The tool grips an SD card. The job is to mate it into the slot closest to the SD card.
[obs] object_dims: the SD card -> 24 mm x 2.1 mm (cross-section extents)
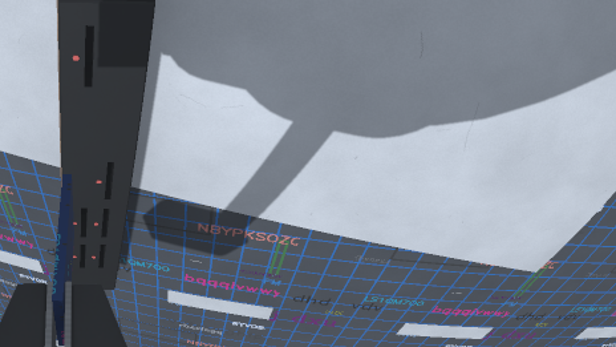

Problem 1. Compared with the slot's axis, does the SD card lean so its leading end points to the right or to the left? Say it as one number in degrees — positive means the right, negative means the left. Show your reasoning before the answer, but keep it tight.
Leading end at x=68, y=205
30 mm back along its center line: x=60, y=317
If it were straight, that would be at x=64, y=320
The difference has a component of 3.6 px to the left
At about 4.77 px/mm, that's 3.6 / 4.77 = 0.8 mm
Its rear end leans asin(0.8 / 30) = 2° that way, so its leading end points to the right
So: 2
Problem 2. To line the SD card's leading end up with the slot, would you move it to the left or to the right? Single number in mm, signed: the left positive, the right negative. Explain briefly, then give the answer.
Leading end at x=68, y=205, slot at x=89, y=57
Gap along the axis ≈ 53.0 mm
Pushed straight in, it lands at x=74, y=66
Its miss has a component of 14.4 px to the left
Scale that way ≈ 3.17 px/mm
Offset = 14.4 / 3.17 = 4.5 mm
So: -4.5
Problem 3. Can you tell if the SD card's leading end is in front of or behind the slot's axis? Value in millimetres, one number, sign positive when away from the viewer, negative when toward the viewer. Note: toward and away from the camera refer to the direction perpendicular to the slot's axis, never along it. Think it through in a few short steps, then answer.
Leading end at x=68, y=205, slot at x=89, y=57
Gap along the axis ≈ 53.0 mm
Pushed straight in, it lands at x=74, y=66
Its miss has a component of 8.9 px away from the viewer
Scale that way ≈ 2.46 px/mm
Offset = 8.9 / 2.46 = 3.6 mm
So: 3.6
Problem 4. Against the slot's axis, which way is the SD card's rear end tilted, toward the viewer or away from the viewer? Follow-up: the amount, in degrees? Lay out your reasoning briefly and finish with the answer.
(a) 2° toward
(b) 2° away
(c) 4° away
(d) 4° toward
If it were straight, the SD card would be seen about 56° from end-on
It's seen about 52° from end-on
Its rear end leans 56 - 52 = 4° toward the viewer, so its leading end points away from the viewer
So: d
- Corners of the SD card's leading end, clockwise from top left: x=62, y=173, x=71, y=173, x=74, y=233, x=66, y=233
